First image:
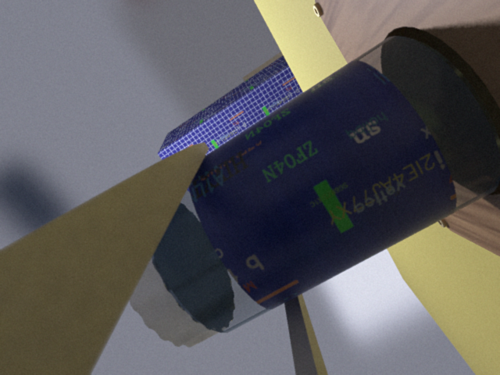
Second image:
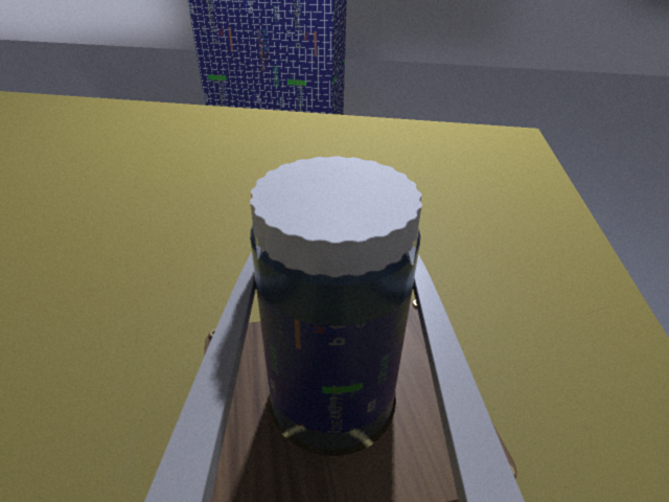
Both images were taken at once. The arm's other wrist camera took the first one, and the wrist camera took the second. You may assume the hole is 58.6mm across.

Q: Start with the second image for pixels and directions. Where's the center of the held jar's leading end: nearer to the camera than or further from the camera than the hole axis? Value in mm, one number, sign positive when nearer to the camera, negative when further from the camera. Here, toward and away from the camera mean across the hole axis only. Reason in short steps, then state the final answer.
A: The second image: leading end at [332, 392], hole at [332, 393]
The first image: leading end at [433, 115], hole at [435, 115]
Let g be the gap along the axis, d the offset away from the second image's camera, and s the offset to the right in the second image
s ≈ -0.3 mm
In the second image it looks 0.8 mm out along the axis: 0.56 g + 0.83 d = 0.8
In the first image it looks 0.5 mm out along the axis: 0.93 g + 0.35 d - 0.15 s = 0.5
Solving: g = 0.2 mm, d = 0.8 mm
So: -0.8
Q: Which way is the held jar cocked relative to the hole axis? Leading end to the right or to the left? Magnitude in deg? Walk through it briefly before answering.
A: Leading end at [332, 392]
50 mm back along its center line: [333, 315]
If it were straight, that would be at [333, 316]
The difference has a component of 0.2 px to the left
At about 2.54 px/mm, that's 0.2 / 2.54 = 0.1 mm
Its rear end leans asin(0.1 / 50) = 0° that way
So: 0 degrees
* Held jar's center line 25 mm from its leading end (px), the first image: [362, 157]
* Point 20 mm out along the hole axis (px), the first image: [377, 149]
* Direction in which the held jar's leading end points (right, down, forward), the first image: [0.84, -0.51, -0.16]
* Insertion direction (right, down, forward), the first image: [0.84, -0.51, -0.16]
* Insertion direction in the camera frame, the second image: [-0.02, 0.80, 0.60]
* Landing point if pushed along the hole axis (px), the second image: [332, 392]
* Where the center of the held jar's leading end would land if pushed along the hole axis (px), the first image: [434, 115]
